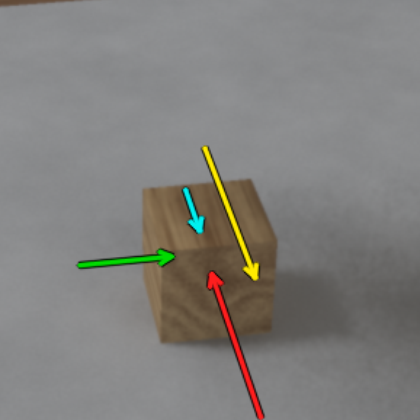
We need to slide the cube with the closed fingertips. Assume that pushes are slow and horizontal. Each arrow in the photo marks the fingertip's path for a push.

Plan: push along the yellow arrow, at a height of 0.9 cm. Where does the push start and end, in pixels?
From [204, 148] to [255, 277]

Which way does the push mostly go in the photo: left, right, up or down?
down

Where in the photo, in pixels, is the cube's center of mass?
[206, 260]

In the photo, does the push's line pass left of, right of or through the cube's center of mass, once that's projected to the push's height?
Right of it

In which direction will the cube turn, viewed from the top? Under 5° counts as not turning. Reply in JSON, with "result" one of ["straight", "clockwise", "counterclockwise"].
{"result": "clockwise"}
